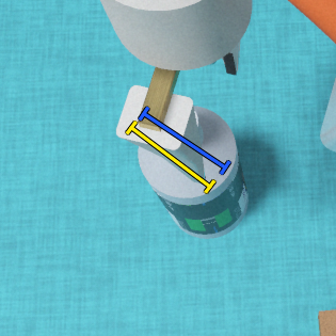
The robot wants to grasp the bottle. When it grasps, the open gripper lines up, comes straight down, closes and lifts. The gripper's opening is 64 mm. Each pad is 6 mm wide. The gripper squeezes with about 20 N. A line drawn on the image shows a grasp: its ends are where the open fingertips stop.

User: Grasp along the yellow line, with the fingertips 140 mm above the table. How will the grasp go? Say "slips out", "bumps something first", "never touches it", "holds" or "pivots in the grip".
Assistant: slips out
